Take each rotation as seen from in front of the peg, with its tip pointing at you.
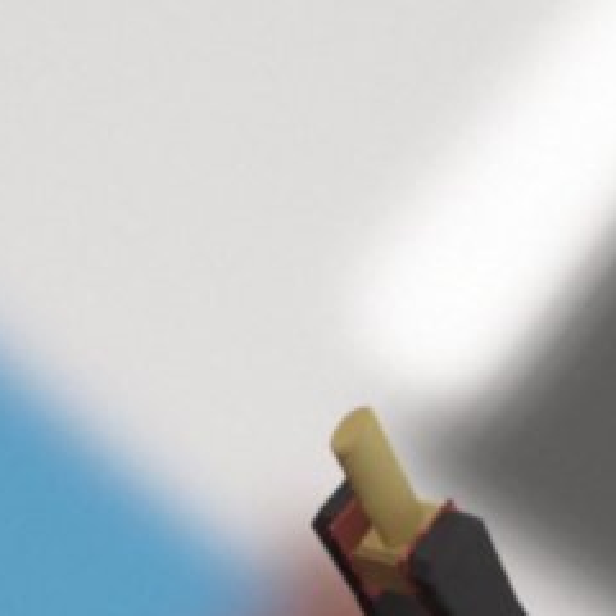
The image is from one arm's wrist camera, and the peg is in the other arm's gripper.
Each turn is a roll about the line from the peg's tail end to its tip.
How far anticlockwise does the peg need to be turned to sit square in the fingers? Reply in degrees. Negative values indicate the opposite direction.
-9
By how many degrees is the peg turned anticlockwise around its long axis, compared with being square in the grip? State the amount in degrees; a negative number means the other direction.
+9
